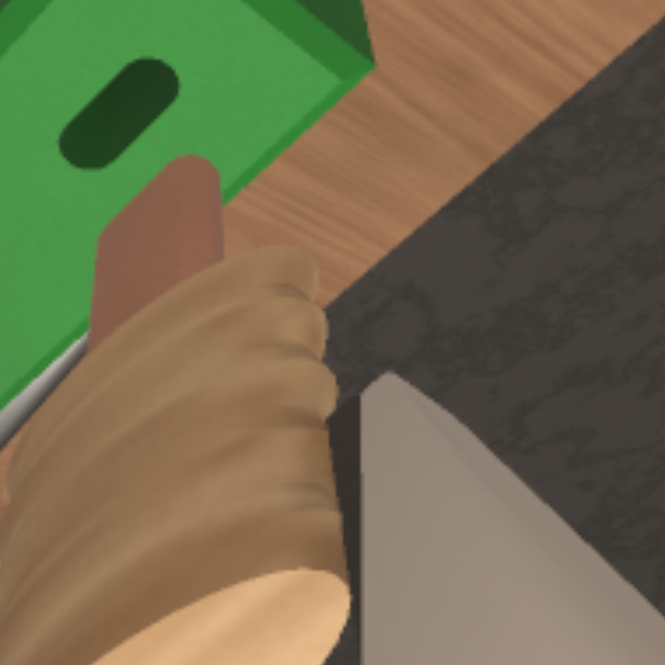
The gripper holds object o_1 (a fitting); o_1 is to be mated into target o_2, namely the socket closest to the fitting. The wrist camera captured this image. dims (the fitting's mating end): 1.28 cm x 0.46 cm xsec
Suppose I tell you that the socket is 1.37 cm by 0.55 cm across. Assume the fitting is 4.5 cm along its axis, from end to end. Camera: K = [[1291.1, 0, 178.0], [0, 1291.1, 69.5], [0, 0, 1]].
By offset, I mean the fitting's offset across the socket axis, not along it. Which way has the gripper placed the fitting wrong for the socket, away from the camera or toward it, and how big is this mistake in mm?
Away from the camera, 0.8 mm.
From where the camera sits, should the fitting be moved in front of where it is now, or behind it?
in front
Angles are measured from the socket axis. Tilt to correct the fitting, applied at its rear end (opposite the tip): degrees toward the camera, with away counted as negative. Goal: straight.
-2°
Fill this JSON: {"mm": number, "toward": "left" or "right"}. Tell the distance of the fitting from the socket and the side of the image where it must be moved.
{"mm": 4.1, "toward": "left"}
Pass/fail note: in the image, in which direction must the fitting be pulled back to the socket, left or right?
Left
